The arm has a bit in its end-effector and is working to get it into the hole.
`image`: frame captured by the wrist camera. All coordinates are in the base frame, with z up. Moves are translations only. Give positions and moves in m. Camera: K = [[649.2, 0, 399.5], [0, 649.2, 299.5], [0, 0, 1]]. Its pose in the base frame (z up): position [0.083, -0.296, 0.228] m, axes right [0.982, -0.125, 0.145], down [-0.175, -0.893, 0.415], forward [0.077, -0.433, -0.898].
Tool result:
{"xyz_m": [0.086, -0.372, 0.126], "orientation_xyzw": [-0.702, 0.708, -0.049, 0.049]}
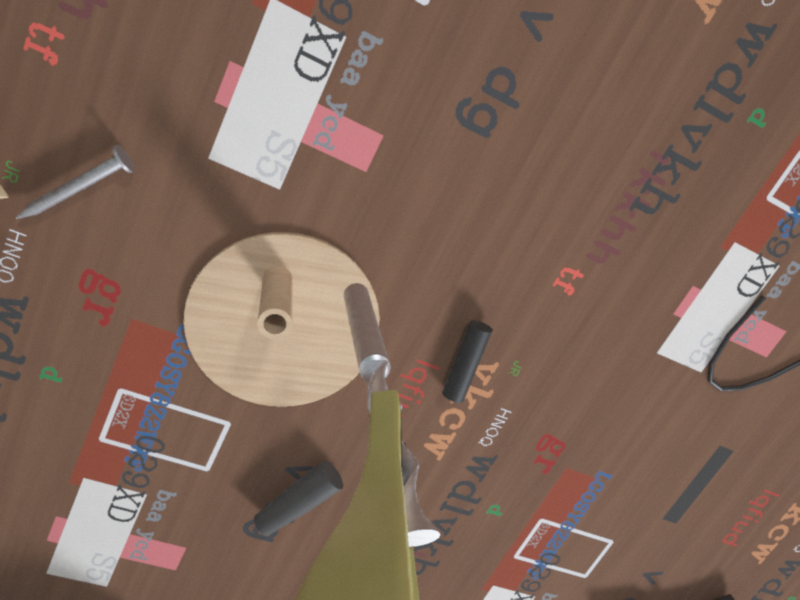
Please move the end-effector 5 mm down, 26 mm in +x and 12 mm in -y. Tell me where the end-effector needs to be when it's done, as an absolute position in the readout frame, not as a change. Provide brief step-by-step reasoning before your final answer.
Now at [0.086, -0.372, 0.126]
Move by [0.026, -0.012, -0.005]
x: 0.086 + 0.026 = 0.112
y: -0.372 - 0.012 = -0.384
z: 0.126 - 0.005 = 0.121
Answer: [0.112, -0.384, 0.121]

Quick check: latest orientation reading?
[-0.702, 0.708, -0.049, 0.049]
